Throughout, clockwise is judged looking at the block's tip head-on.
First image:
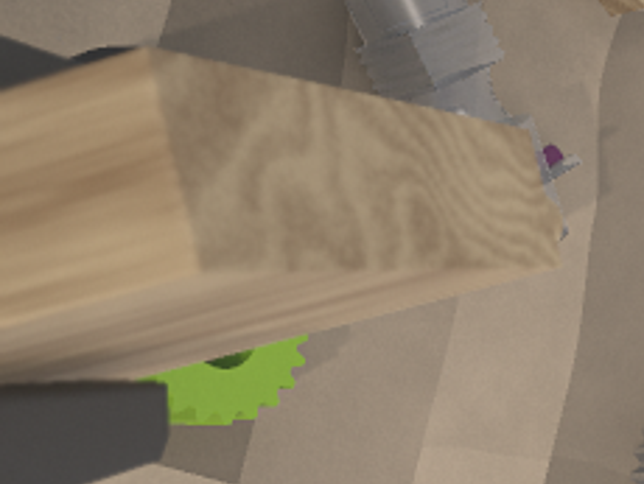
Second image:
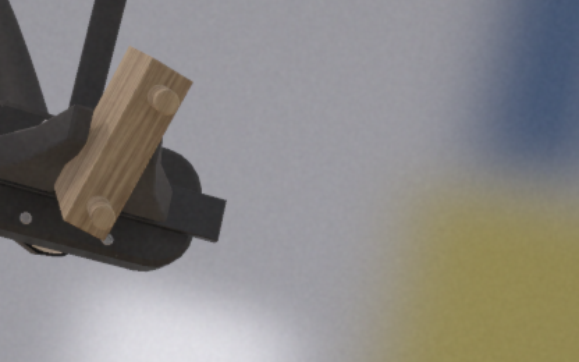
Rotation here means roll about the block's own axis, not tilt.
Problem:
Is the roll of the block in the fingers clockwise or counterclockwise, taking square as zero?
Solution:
clockwise
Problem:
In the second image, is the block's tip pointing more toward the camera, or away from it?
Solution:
toward
